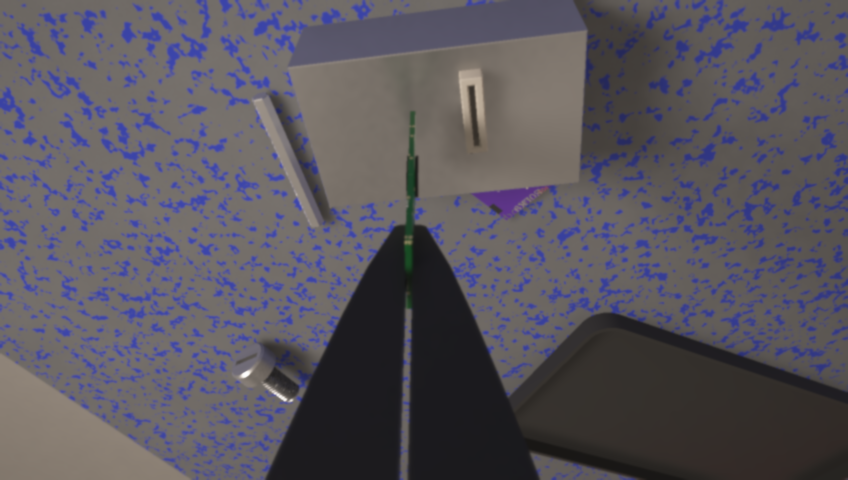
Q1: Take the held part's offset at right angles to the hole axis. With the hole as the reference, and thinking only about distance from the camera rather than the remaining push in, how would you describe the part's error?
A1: Further from the camera than the target

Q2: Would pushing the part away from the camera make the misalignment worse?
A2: Yes

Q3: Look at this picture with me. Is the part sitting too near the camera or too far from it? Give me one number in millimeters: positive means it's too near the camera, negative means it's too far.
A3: -5.9 mm

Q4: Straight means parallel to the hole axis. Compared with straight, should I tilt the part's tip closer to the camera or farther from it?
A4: Closer to the camera.

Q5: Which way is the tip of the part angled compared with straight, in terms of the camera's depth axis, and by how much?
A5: Away from the camera, 3.1°

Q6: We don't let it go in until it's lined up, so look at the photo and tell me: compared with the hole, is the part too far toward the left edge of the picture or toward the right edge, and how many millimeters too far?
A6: Toward the left edge, 20.1 mm

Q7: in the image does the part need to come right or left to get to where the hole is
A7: right

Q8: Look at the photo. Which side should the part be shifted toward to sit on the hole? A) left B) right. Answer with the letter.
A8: B

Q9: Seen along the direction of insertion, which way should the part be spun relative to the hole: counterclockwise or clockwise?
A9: It should be spun counterclockwise.

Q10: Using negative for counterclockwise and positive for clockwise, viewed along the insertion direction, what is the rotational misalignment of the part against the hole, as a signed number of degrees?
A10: +7.5°

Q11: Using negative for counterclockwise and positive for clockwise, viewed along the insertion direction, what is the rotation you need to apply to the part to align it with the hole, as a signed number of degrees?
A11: -7.5°
